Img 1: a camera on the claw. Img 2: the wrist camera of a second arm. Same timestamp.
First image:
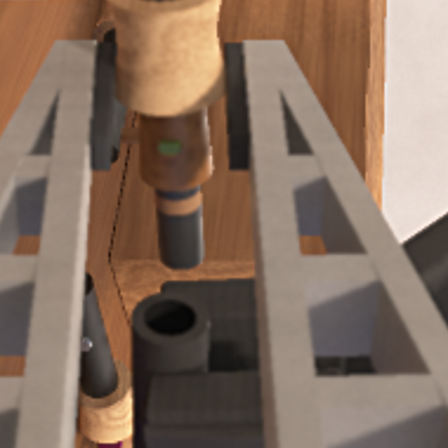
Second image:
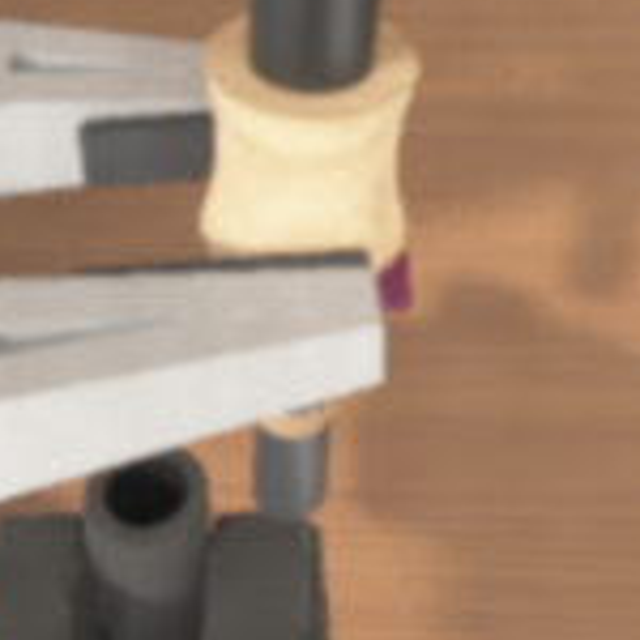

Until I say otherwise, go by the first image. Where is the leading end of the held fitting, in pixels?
(181, 257)
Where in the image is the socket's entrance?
(170, 317)
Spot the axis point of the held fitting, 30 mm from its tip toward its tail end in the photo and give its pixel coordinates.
(167, 34)
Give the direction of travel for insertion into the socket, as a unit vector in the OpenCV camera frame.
[-0.02, 0.85, 0.52]
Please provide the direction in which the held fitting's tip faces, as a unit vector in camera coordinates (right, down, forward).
[0.06, 0.88, 0.47]
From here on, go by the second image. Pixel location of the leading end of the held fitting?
(289, 492)
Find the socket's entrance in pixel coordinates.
(146, 491)
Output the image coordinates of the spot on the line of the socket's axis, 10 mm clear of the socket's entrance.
(136, 394)
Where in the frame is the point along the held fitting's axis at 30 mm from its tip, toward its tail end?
(307, 141)
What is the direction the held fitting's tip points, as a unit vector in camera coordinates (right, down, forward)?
[-0.07, 0.87, 0.48]
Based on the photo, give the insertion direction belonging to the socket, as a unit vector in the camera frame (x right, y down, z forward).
[-0.02, 0.83, 0.55]
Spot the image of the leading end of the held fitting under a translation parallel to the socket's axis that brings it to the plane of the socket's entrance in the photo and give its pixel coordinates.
(289, 496)
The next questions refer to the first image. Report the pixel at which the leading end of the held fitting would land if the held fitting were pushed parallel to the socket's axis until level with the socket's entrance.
(181, 259)
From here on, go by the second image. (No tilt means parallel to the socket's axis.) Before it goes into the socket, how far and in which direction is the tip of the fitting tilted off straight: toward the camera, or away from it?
4° toward the camera
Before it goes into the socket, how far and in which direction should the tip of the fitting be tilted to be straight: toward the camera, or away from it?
4° away from the camera
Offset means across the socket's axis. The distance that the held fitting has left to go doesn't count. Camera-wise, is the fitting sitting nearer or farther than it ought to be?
nearer
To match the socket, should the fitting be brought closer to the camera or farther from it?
Farther
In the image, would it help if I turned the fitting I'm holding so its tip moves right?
Yes
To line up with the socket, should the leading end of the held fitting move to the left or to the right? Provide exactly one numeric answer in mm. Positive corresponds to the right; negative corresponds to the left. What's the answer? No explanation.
-9.9
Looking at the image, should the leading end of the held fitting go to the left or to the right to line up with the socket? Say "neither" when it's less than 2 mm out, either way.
Left
